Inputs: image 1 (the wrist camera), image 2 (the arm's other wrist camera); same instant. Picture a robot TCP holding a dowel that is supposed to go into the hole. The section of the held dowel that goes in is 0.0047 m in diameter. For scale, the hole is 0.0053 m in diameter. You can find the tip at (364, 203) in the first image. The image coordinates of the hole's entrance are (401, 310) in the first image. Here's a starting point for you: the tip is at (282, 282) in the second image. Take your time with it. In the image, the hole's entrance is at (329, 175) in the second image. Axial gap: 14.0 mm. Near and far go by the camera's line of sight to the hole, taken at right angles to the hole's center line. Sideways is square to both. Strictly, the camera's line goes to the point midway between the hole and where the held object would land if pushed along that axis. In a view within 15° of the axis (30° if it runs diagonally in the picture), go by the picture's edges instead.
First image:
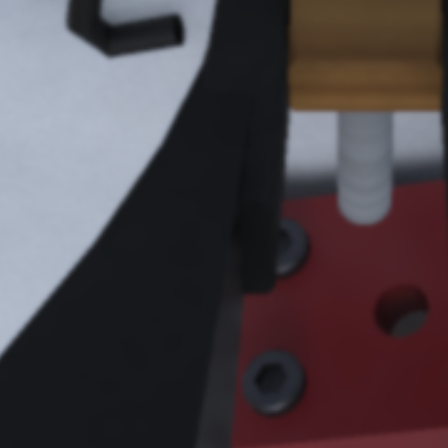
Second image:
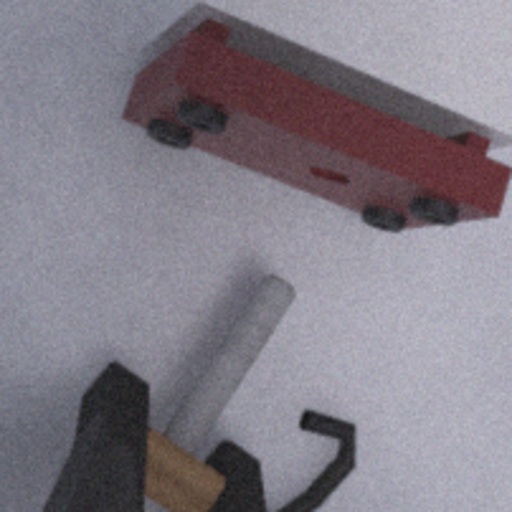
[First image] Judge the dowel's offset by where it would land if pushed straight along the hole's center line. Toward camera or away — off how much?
3.2 mm away from the camera.
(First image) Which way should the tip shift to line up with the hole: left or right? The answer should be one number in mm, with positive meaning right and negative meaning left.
-1.9
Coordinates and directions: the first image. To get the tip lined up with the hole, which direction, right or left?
Left
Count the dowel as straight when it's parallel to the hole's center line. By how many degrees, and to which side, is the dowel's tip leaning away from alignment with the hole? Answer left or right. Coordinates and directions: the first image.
13.9 degrees, left
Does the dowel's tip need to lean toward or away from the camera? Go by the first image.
It needs to lean toward the camera.
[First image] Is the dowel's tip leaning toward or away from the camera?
It's leaning away from the camera.
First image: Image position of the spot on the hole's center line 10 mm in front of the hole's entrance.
(373, 262)
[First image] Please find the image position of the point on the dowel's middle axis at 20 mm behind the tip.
(365, 81)
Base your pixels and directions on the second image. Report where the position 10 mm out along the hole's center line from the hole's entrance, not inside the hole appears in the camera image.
(305, 251)
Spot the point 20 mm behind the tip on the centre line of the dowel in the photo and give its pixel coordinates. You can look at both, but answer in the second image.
(195, 417)
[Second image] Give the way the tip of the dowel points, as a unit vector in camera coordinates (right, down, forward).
[0.54, -0.82, 0.18]
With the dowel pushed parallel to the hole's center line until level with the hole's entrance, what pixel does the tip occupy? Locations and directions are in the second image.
(315, 177)
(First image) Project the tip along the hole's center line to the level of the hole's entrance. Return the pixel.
(403, 273)
